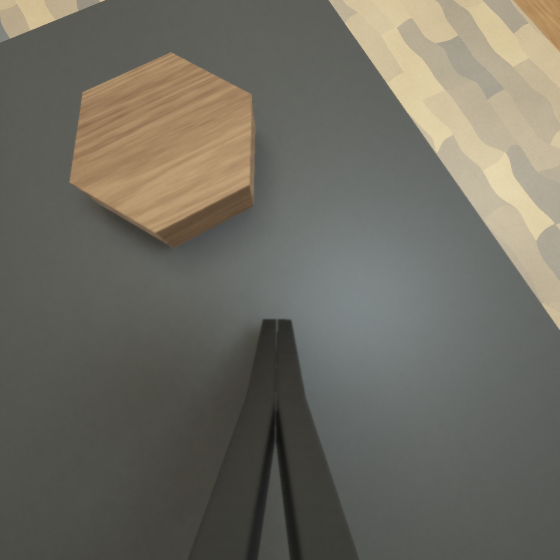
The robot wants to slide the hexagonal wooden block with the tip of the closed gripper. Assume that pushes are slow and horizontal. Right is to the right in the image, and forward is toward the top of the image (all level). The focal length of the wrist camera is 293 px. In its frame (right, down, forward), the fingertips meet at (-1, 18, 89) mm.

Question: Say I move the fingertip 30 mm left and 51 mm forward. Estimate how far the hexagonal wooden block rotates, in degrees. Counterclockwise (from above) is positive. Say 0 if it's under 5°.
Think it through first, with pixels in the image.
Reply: The push goes from (276, 340) to (189, 184).
In the image, it goes mostly up.
The center of mass is at (172, 152). Projected to the push's height, it's at (168, 145).
The push's line passes through the center of mass.
Pushing up, through the center of mass, slides it with almost no turn.
Answer: 0
